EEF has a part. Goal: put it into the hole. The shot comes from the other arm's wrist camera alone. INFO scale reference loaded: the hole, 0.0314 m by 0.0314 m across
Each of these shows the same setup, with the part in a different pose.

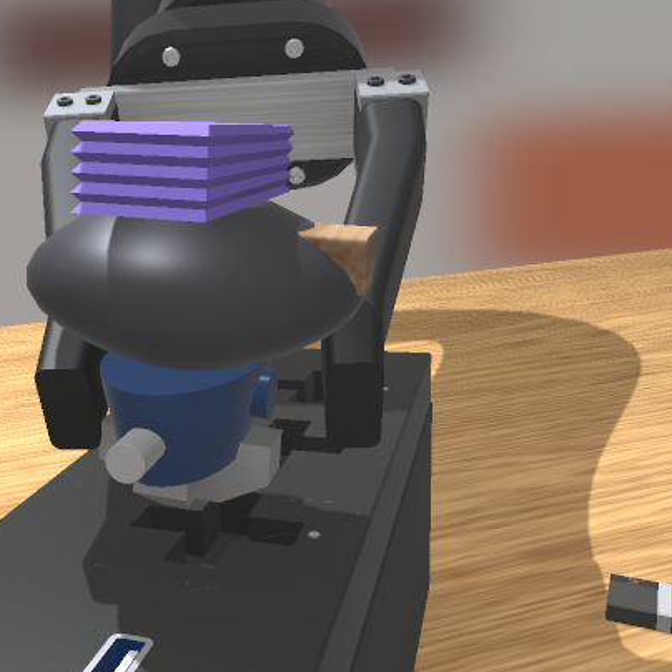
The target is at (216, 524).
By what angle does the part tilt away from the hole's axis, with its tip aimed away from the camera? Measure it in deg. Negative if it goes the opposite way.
1.1

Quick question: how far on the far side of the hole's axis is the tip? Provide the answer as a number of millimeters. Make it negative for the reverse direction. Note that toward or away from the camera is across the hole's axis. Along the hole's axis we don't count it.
-3.2

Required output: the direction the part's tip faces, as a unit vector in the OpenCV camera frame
[-0.03, 0.97, 0.26]

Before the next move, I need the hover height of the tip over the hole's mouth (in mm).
8.2 mm

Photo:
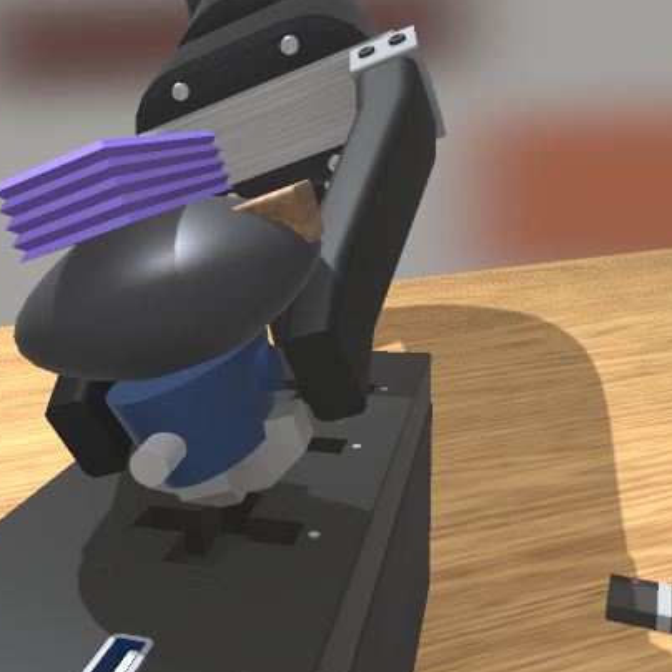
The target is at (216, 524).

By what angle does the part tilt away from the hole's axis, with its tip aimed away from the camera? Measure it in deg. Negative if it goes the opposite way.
-4.4

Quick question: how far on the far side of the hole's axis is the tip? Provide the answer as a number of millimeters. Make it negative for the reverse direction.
0.0

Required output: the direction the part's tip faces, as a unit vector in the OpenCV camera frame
[0.34, 0.93, 0.14]

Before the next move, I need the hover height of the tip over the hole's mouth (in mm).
6.9 mm

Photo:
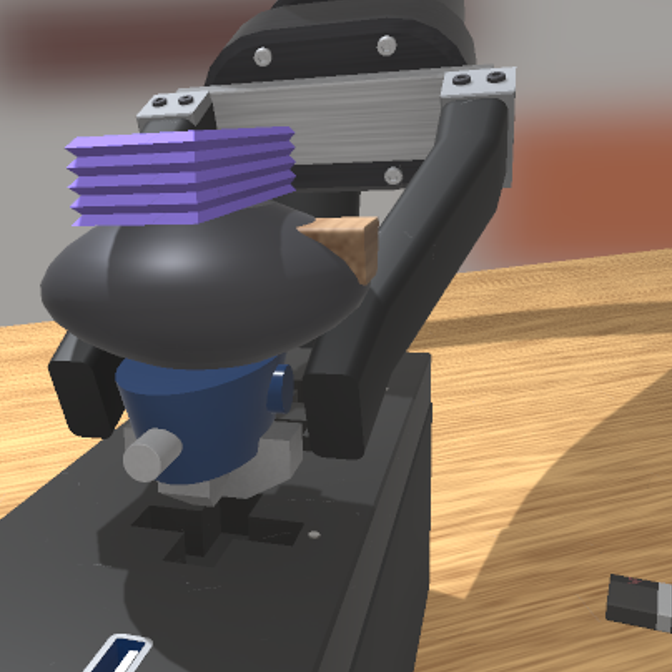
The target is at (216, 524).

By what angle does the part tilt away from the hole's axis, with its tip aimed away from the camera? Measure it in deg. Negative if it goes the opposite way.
0.0

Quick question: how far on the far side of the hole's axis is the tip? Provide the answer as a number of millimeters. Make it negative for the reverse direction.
0.0

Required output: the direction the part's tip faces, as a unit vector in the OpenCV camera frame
[0.06, 0.97, 0.23]

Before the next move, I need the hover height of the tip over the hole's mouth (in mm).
6.8 mm

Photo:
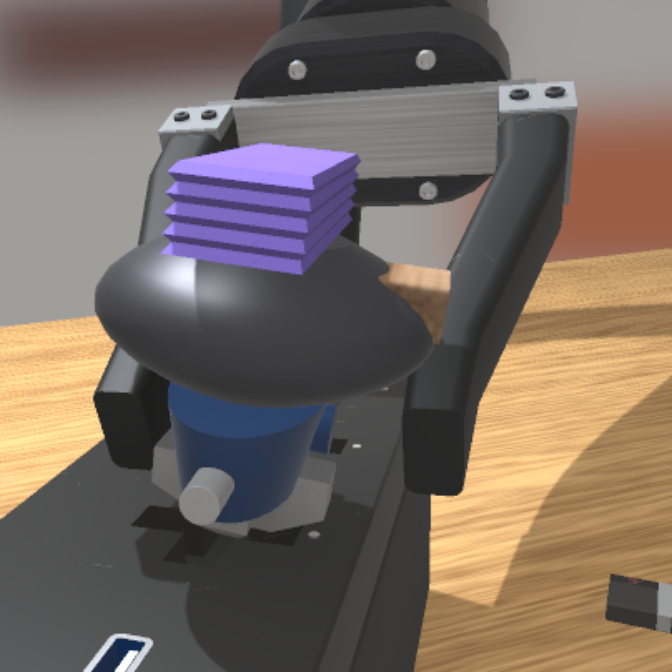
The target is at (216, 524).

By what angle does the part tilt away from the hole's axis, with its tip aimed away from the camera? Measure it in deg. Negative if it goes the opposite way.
3.3

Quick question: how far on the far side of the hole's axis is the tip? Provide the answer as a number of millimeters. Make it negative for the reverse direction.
-3.8

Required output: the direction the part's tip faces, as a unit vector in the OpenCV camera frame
[-0.09, 0.95, 0.29]

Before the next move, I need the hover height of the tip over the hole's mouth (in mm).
2.8 mm

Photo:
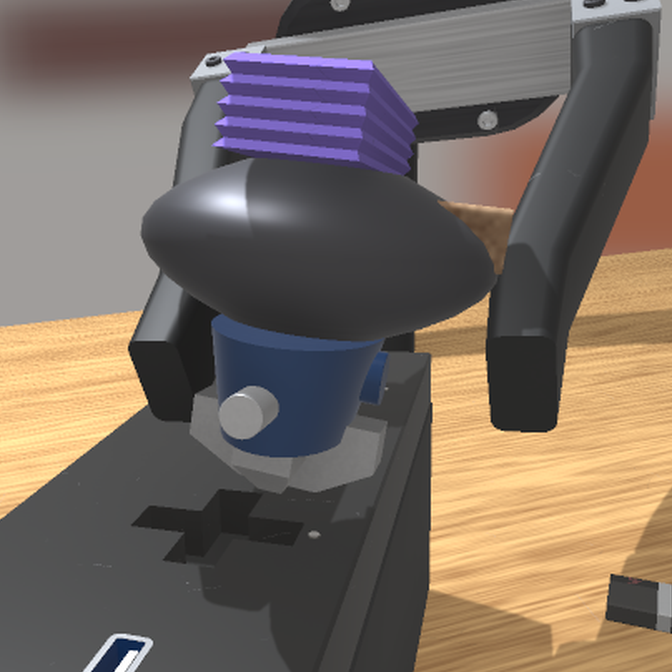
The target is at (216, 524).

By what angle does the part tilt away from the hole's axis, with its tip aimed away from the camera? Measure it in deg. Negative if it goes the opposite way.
-4.1

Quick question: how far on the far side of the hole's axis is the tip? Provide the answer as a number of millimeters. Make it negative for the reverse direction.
-10.8

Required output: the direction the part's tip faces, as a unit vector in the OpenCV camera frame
[-0.12, 0.98, 0.18]

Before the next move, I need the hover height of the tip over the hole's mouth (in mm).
13.2 mm

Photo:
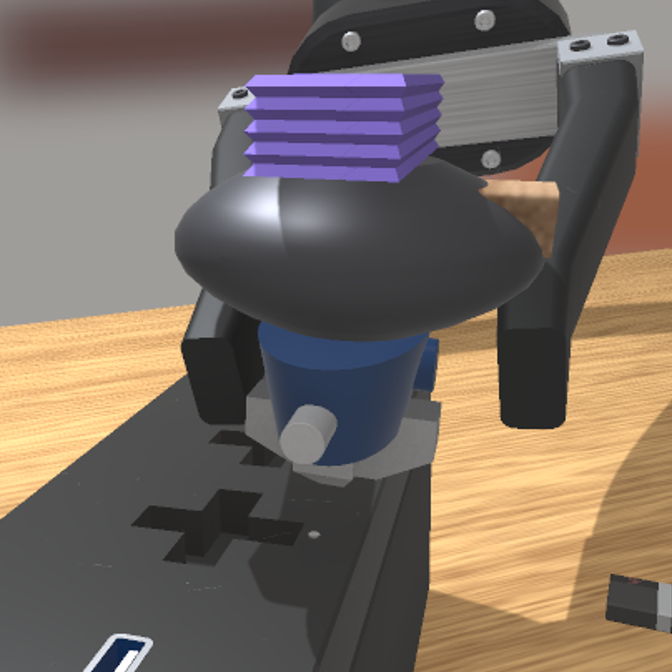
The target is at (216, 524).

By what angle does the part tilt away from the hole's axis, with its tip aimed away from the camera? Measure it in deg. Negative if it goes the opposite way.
3.4

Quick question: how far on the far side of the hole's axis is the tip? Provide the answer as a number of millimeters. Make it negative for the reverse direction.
-7.1

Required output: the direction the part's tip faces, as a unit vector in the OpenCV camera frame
[0.00, 0.95, 0.30]

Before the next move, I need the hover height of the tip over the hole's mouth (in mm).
13.8 mm

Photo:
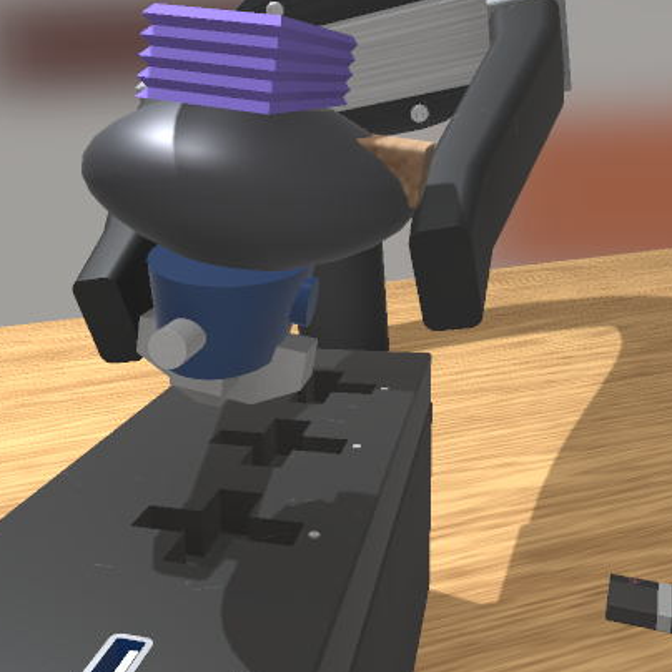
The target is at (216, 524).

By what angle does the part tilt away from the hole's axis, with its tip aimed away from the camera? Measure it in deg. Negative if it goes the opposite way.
5.2

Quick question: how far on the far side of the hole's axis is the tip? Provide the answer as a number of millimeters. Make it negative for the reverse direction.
4.9

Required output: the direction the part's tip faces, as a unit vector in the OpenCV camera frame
[-0.10, 0.94, 0.33]

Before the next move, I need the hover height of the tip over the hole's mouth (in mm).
24.3 mm

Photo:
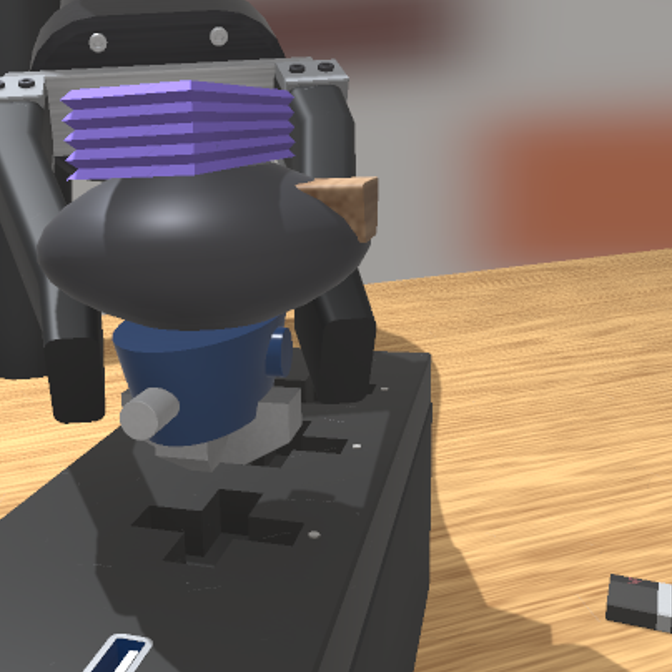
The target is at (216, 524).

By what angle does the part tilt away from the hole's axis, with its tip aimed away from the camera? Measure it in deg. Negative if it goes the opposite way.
0.0

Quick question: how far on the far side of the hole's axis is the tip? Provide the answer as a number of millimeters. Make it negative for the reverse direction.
0.1

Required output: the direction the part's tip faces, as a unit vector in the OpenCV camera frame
[0.06, 0.97, 0.23]

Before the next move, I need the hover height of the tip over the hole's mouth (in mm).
13.4 mm
